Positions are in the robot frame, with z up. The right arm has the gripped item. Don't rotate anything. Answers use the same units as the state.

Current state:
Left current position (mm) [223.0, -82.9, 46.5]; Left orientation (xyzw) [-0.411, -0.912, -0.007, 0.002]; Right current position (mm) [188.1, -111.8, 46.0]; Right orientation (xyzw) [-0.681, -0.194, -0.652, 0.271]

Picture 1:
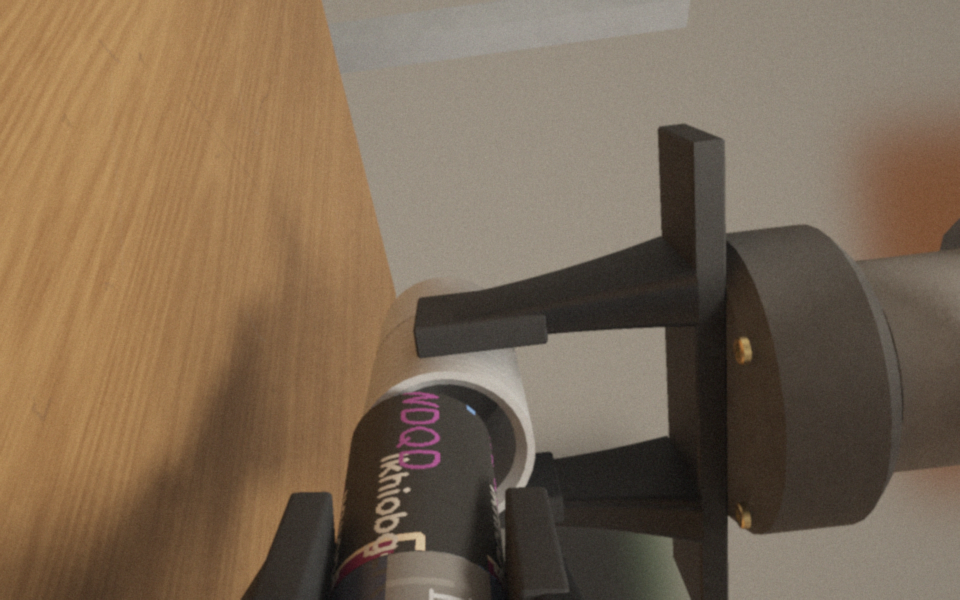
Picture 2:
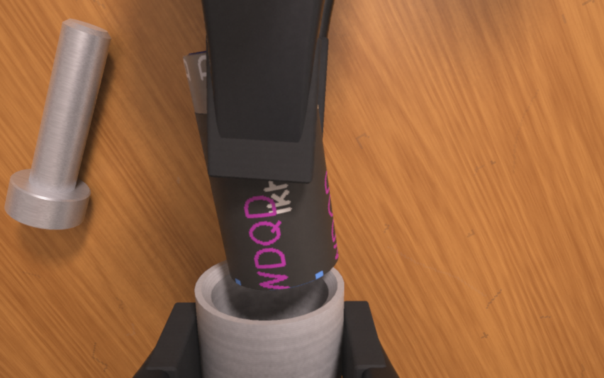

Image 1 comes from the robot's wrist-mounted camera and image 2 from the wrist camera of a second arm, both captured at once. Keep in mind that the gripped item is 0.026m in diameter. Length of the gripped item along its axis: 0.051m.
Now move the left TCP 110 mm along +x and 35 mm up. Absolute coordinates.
[333.0, -82.9, 81.5]
